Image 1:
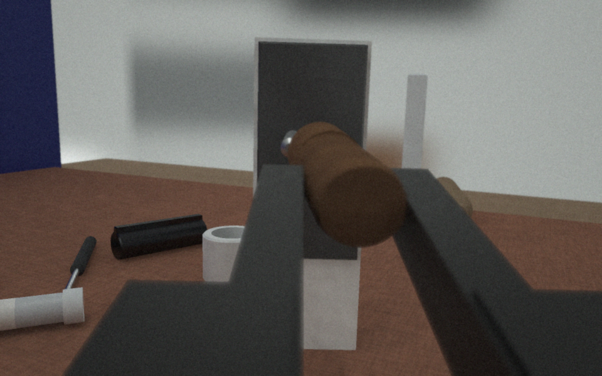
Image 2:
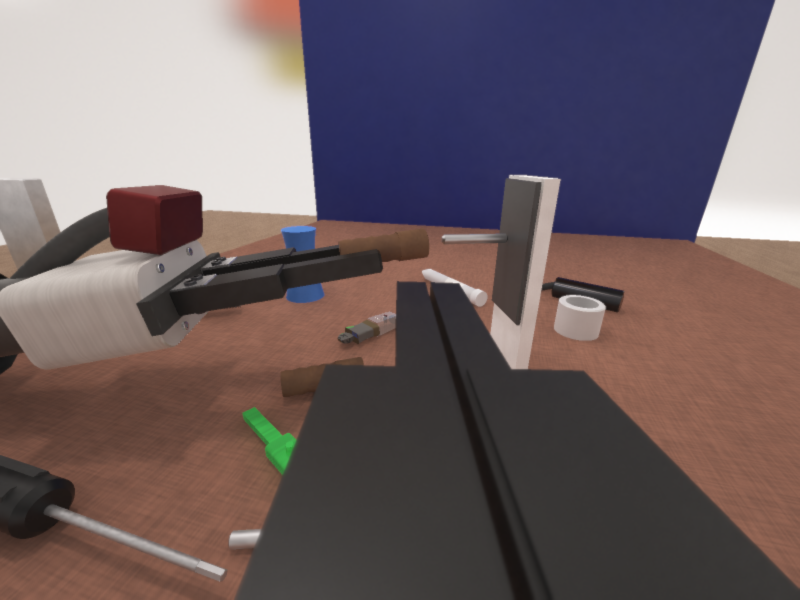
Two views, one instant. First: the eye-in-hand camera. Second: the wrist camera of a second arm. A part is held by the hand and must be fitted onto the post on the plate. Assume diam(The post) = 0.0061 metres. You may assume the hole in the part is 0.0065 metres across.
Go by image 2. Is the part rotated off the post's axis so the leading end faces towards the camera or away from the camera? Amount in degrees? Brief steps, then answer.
If it were straight, the part would be seen about 79° from end-on
It's seen about 73° from end-on
Its tail end leans 79 - 73 = 6° towards the camera, so its leading end points away from the camera
Final answer: away, 6°
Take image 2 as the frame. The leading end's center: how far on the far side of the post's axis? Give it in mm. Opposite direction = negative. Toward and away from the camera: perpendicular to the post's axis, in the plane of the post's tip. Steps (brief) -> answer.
Leading end at [425, 242], post at [441, 239]
Gap along the axis ≈ 12.4 mm
Pushed straight on, it lands at [445, 242]
Its miss has a component of 3.2 px towards the camera
Scale that way ≈ 0.4 px/mm
Offset = 3.2 / 0.4 = 8.0 mm
Final answer: -8.0
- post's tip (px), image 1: [290, 148]
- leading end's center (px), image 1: [318, 153]
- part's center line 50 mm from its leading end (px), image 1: [362, 206]
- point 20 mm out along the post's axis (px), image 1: [288, 155]
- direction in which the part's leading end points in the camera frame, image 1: [-0.13, -0.26, 0.96]
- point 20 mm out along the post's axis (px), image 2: [410, 240]
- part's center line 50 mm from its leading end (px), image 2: [342, 254]
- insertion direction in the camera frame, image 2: [0.99, -0.04, 0.12]
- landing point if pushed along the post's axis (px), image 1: [317, 149]
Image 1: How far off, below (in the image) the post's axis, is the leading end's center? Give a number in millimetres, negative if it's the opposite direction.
0.2
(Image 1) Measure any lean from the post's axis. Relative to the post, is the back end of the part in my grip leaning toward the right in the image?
Yes
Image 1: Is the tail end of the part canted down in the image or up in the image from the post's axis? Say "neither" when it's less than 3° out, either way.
down
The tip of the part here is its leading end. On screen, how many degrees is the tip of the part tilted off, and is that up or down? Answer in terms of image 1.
5°, up
